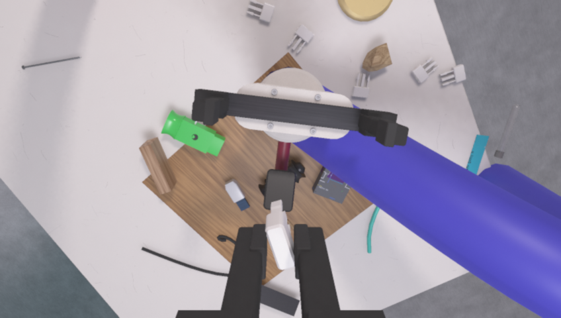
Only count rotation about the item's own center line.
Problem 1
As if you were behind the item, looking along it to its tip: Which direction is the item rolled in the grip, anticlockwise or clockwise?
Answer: anticlockwise
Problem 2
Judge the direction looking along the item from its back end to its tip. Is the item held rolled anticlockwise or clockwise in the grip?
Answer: anticlockwise
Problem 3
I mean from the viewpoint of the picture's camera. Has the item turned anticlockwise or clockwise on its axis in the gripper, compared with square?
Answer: anticlockwise
